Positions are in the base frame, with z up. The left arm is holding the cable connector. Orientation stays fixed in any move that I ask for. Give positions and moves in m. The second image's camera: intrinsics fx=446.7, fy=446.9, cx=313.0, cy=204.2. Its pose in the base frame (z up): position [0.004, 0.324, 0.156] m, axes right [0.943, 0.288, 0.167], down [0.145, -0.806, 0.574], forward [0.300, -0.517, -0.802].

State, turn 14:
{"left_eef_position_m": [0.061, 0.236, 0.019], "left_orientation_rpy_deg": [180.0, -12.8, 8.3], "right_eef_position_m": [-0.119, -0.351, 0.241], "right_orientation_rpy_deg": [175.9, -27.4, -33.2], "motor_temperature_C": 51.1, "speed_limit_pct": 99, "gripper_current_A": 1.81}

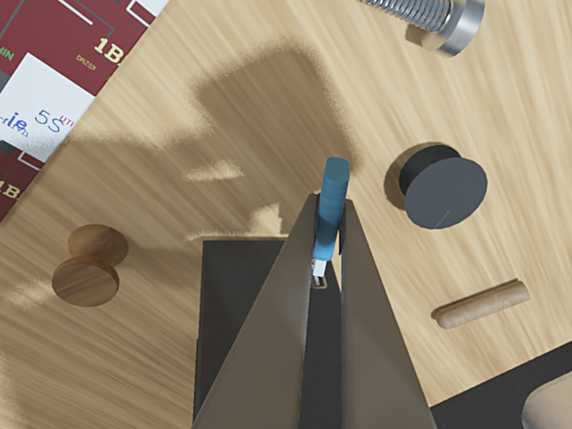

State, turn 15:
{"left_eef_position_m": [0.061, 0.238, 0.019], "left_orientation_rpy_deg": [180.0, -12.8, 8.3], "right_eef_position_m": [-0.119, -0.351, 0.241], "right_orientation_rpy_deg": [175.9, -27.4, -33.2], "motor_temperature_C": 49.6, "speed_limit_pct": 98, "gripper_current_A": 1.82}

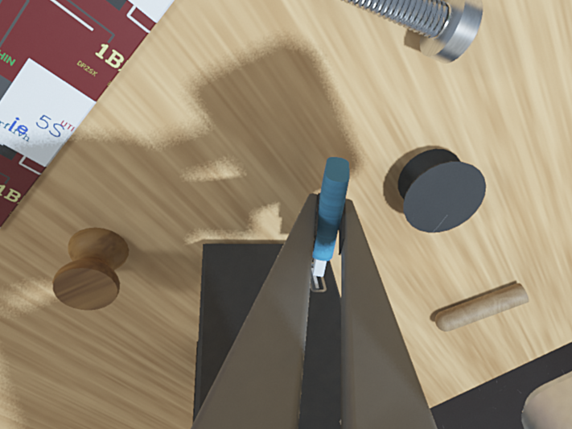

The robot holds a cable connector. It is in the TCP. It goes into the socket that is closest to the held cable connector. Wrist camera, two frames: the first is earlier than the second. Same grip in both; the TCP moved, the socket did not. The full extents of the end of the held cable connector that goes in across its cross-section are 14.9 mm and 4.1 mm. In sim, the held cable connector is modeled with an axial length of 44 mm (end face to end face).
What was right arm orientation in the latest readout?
[175.9, -27.4, -33.2]

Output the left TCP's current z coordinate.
0.019

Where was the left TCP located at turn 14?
[0.061, 0.236, 0.019]

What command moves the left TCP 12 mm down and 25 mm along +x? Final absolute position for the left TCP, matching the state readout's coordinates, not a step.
[0.086, 0.238, 0.007]
